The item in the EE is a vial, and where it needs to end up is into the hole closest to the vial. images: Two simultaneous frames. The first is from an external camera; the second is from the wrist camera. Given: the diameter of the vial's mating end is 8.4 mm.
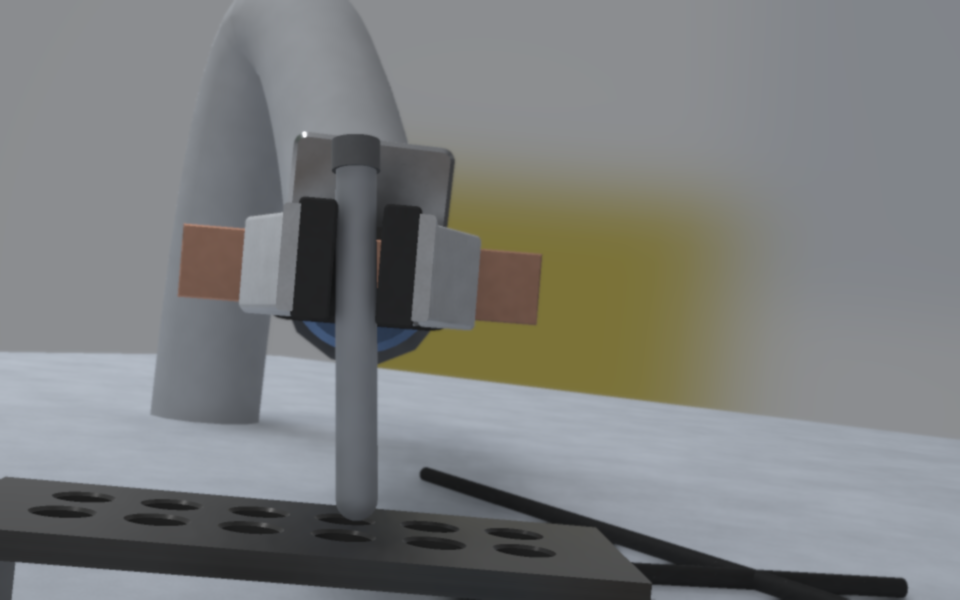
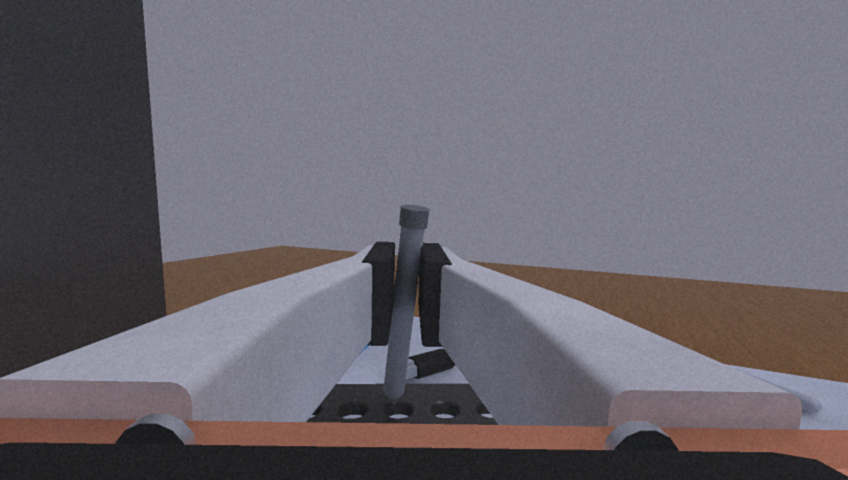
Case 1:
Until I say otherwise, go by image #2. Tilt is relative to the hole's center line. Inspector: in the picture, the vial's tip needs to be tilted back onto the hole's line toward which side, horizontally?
Right
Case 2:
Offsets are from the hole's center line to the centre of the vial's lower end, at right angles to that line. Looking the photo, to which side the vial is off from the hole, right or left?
Left
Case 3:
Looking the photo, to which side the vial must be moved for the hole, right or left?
Right
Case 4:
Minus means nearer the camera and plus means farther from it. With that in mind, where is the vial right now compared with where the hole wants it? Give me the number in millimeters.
+2.8 mm
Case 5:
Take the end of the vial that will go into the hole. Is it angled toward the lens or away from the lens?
Away from the lens
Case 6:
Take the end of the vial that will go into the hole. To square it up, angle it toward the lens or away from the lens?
Toward the lens
